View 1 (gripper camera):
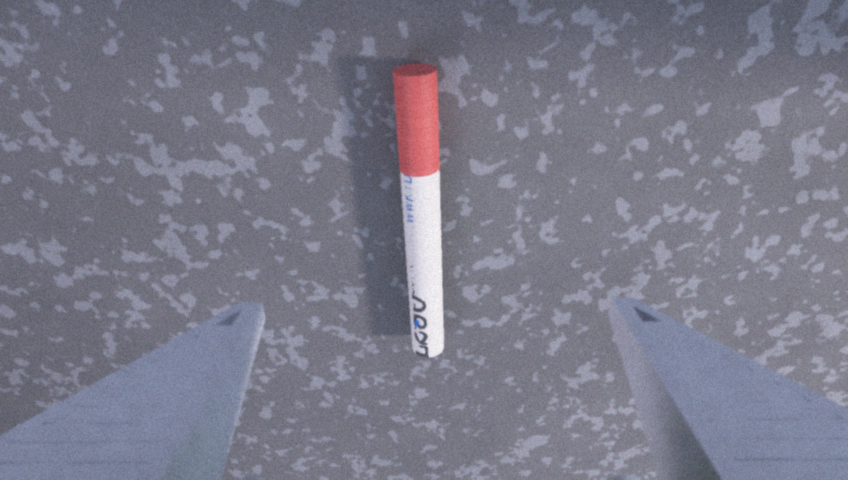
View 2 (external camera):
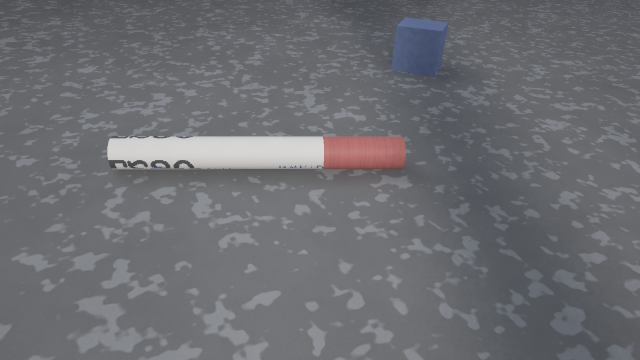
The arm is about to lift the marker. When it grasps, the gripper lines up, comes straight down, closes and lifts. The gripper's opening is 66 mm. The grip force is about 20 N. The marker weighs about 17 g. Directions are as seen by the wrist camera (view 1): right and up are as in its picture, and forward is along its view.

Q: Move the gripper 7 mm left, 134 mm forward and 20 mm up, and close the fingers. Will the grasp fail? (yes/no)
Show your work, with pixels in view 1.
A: Open fingertips: [338, 224] and [489, 222]
Their height above the table: 7 mm
Way in: clear.
The fingers overlap it by 9 mm from their tips.
Width at the pads: 15 mm
Once gripped, the pads press on it head-on.
Weight: about 17 g
Center of mass: [422, 229], 3 mm horizontally from the middle of where it's gripped
The pads can hold that.
Answer: no

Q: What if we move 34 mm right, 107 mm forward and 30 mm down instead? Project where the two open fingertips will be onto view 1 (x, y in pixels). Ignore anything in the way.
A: [432, 350] and [603, 349]

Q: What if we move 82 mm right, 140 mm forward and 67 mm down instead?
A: [537, 418] and [685, 417]

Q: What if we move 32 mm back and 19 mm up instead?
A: [192, 194] and [694, 187]

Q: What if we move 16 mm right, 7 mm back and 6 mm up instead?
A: [342, 281] and [715, 277]

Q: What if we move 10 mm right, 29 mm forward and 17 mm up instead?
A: [339, 227] and [610, 223]

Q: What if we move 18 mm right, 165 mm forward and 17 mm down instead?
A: [398, 301] and [532, 299]

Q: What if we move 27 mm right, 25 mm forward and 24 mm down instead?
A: [410, 397] and [690, 395]

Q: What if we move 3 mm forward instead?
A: [268, 308] and [604, 304]
